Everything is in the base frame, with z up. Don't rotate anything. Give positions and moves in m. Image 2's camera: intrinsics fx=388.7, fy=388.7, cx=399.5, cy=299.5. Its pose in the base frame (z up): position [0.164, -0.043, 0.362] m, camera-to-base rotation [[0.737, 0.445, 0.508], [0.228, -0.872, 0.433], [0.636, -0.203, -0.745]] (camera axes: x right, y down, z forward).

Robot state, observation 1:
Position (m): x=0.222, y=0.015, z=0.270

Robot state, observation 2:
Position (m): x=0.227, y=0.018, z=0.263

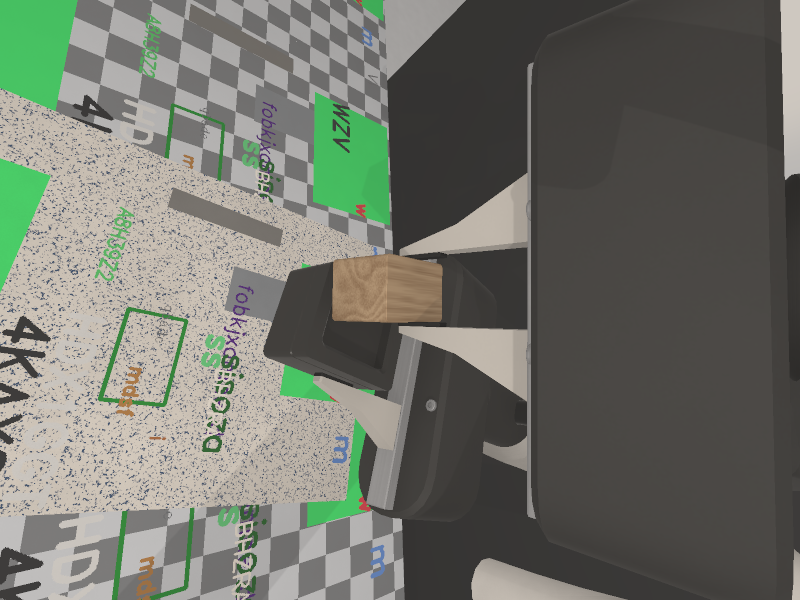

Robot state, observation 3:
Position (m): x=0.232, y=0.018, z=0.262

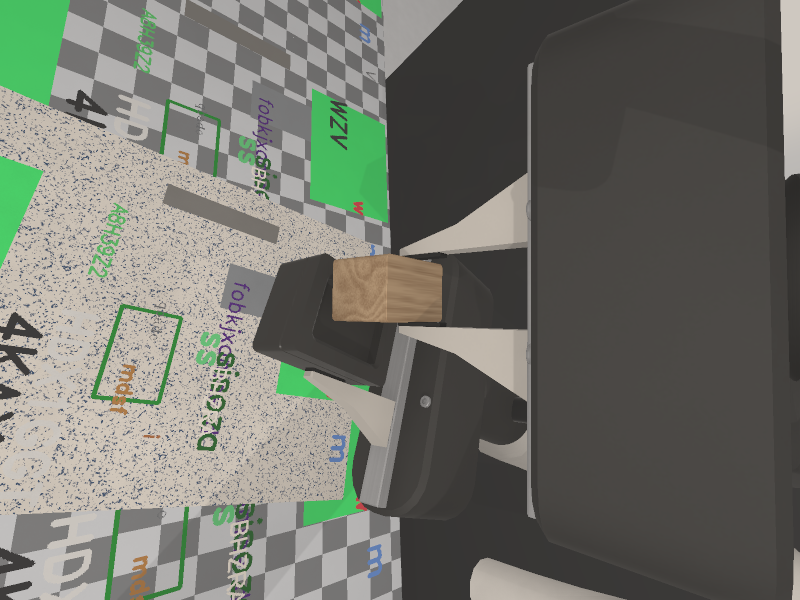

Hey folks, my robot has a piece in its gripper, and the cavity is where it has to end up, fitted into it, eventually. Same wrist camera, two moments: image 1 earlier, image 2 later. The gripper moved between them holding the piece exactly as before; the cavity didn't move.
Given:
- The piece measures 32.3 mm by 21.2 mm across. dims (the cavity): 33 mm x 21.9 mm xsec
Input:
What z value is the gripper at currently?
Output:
0.262 m
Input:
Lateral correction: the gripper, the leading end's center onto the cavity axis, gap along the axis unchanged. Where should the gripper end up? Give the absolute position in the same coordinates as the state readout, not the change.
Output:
x=0.233, y=0.006, z=0.262
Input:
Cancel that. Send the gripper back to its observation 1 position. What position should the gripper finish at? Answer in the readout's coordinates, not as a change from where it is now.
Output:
x=0.222, y=0.015, z=0.270
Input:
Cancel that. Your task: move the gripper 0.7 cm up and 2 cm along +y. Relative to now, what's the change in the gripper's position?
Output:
x=0.000, y=0.020, z=0.007
